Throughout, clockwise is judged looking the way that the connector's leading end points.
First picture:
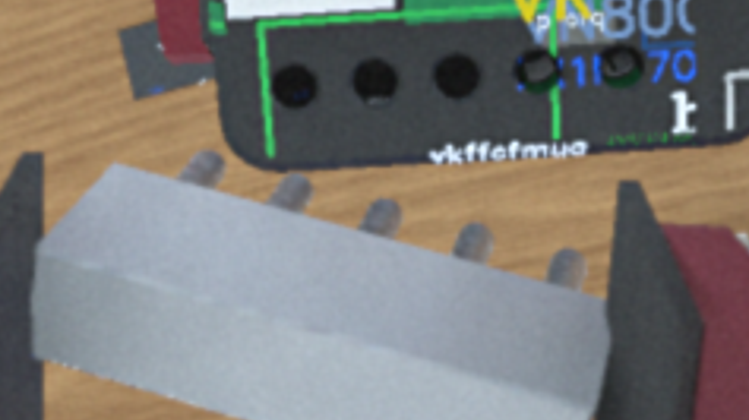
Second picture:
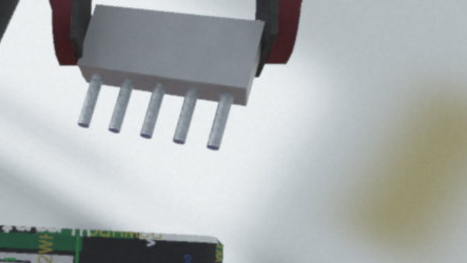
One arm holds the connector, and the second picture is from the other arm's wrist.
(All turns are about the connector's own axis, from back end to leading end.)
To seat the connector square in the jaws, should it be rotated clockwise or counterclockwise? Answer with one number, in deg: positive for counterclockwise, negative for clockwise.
8.0
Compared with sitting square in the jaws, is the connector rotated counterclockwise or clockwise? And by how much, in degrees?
clockwise, 8.0°
